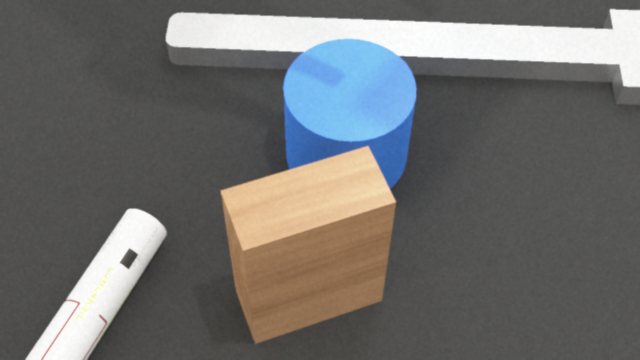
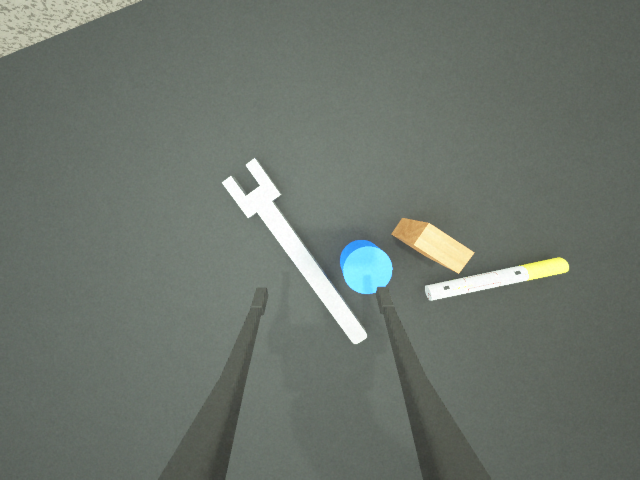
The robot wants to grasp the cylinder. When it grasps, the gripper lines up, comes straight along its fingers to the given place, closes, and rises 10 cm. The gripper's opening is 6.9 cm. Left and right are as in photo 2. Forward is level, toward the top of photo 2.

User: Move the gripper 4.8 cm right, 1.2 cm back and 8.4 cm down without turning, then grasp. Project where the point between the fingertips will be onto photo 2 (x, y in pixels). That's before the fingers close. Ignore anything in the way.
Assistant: (369, 270)

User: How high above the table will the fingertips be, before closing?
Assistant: 2.2 cm

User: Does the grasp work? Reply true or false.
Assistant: true

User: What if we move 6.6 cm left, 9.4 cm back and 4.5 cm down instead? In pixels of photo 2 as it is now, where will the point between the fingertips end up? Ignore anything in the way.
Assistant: (247, 371)

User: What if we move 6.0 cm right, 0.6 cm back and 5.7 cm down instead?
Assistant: (389, 273)

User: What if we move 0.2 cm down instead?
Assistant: (321, 289)

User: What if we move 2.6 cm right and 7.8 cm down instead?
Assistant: (348, 260)

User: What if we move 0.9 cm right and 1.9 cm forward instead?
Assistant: (335, 261)

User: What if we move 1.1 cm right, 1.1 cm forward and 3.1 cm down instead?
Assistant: (336, 262)

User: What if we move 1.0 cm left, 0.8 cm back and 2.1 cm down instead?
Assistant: (308, 291)

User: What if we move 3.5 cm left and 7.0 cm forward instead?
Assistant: (262, 177)
